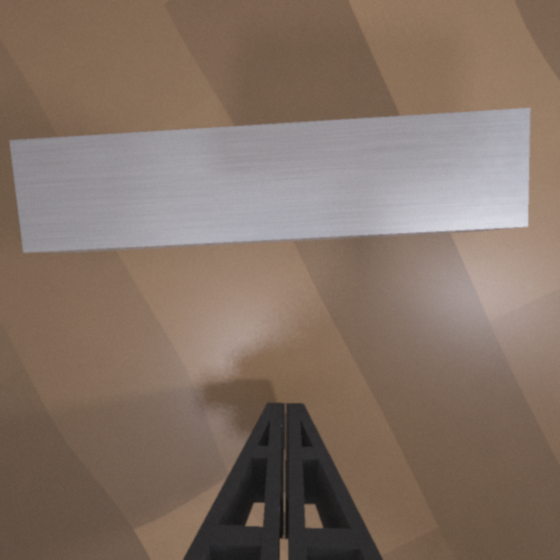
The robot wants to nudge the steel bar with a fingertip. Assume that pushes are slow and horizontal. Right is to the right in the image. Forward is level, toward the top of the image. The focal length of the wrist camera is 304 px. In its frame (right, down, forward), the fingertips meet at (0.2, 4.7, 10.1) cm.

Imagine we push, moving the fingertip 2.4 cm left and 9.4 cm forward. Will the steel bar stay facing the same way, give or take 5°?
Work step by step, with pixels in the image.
The push goes from (285, 421) to (206, 124).
In the image, it goes mostly up.
The center of mass is at (268, 190).
The push's line passes left of the center of mass.
Pushing up, left of the center of mass, turns it clockwise.
Answer: No

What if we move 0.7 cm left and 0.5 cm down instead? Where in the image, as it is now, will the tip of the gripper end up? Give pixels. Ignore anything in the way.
(266, 413)

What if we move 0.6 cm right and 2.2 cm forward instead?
(304, 357)
